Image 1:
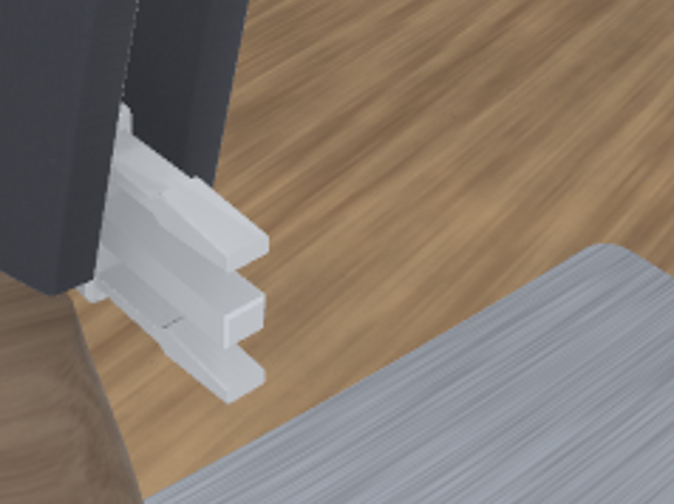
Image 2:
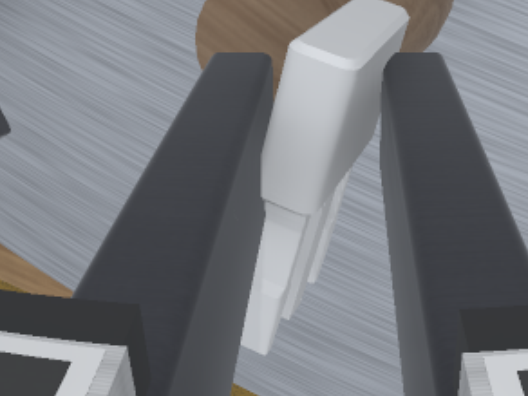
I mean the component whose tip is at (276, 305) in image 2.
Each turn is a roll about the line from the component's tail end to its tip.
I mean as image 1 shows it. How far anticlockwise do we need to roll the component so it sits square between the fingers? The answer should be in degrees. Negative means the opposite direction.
-18
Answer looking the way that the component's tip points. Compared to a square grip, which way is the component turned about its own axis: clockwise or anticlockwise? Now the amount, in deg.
18° clockwise
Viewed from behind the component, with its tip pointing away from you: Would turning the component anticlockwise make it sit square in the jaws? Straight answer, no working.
yes
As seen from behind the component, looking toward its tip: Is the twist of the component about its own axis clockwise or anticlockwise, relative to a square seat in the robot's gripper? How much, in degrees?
18° clockwise
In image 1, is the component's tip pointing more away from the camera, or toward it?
toward
